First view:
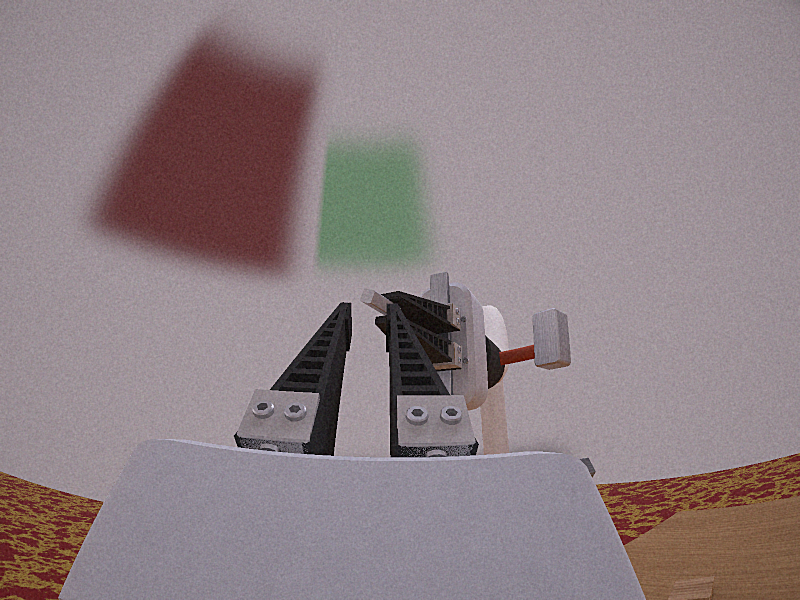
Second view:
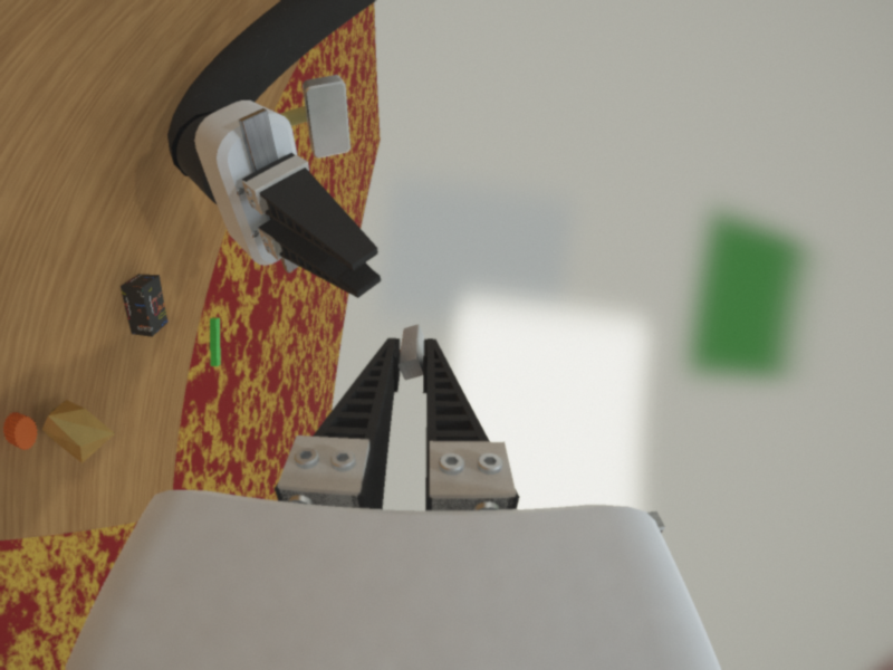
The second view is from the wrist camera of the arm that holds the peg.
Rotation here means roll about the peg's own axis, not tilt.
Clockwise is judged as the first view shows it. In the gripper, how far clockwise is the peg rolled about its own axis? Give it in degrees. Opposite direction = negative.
19.9
